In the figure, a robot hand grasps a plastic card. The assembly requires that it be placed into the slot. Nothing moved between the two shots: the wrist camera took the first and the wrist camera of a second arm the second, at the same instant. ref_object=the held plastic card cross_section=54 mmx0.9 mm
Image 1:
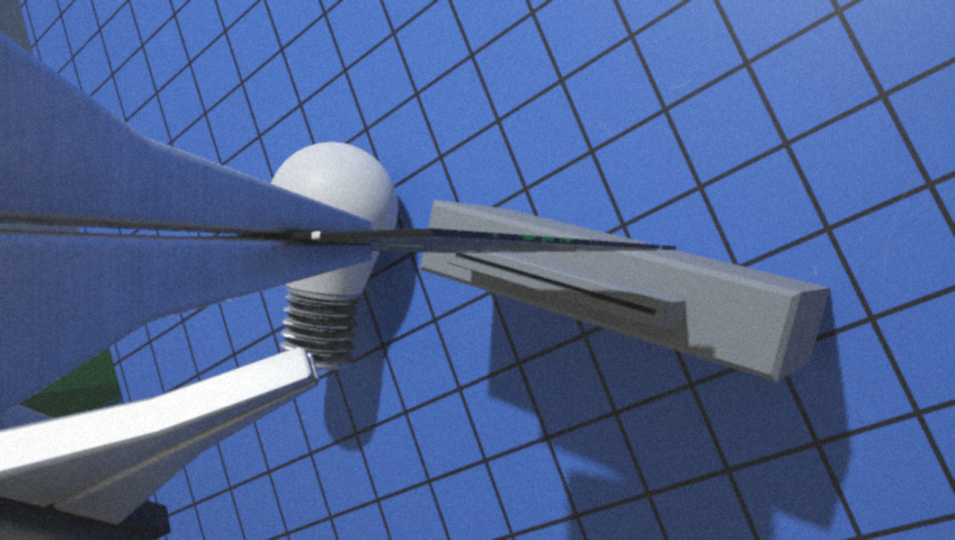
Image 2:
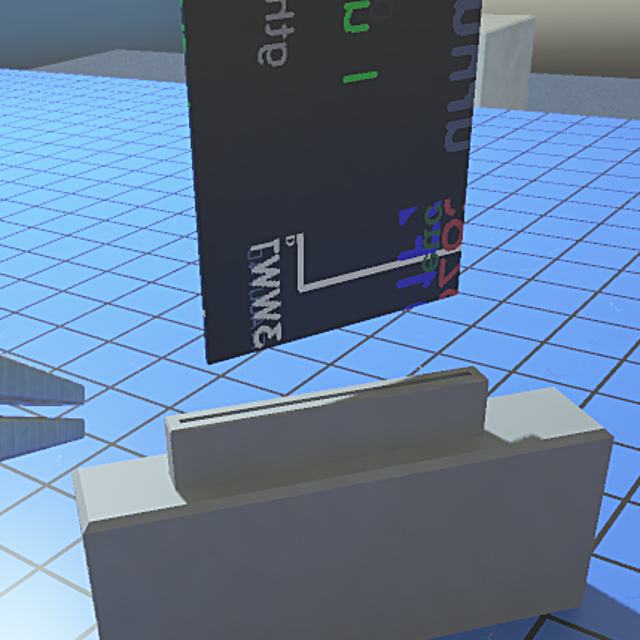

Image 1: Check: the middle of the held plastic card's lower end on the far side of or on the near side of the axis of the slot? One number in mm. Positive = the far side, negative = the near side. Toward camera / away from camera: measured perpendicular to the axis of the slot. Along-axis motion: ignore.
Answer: -7

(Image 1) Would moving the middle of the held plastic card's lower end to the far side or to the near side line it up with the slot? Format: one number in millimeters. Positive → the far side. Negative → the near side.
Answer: 7

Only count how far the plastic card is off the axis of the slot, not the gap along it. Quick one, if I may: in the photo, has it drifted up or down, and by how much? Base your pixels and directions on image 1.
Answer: Up, 7 mm

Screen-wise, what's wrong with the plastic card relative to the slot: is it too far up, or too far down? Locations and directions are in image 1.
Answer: It's too far up on the screen.

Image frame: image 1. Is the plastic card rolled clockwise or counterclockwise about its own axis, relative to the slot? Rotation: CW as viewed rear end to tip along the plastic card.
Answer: Counterclockwise

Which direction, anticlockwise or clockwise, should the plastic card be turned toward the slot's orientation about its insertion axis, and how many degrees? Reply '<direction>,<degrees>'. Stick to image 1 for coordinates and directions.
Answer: clockwise,14
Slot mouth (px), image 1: x=548, y=281
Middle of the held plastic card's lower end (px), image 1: x=557, y=249
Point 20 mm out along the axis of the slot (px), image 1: x=505, y=282
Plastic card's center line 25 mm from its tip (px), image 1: x=500, y=247
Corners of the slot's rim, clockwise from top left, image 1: x=459, y=252, x=652, y=308, x=650, y=314, x=458, y=257
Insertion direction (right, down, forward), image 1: [0.53, 0.00, 0.85]
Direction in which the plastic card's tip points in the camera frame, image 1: [0.53, 0.00, 0.85]
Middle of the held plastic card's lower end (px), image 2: x=339, y=327
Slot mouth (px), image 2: x=328, y=396
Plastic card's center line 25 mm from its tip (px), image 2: x=340, y=190
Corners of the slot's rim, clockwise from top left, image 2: x=183, y=418, x=463, y=372, x=467, y=375, x=185, y=422
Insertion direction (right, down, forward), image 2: [0.06, 0.85, 0.52]
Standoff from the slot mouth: 9 mm
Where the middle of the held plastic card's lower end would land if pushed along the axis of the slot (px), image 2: x=338, y=371
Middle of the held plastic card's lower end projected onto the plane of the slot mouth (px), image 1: x=574, y=250

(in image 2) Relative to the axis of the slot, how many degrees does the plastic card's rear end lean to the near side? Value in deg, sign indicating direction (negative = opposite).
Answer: 0
